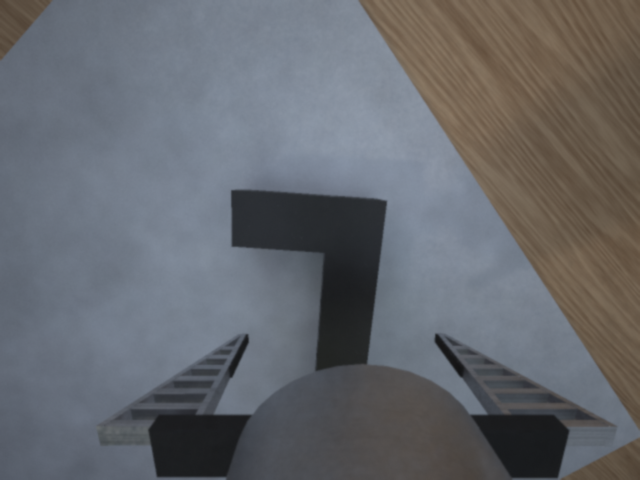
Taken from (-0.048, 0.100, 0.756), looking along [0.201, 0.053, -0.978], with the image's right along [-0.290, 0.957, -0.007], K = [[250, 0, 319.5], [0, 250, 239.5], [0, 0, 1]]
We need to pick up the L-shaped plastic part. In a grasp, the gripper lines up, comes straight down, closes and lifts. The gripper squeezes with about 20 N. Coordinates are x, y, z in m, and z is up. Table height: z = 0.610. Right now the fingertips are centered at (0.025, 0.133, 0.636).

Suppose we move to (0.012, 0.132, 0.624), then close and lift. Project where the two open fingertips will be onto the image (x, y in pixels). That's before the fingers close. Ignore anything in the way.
(258, 305) and (431, 304)

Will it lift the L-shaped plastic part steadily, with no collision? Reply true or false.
true

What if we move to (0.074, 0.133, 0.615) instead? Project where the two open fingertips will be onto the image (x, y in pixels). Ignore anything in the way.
(240, 383) and (391, 383)
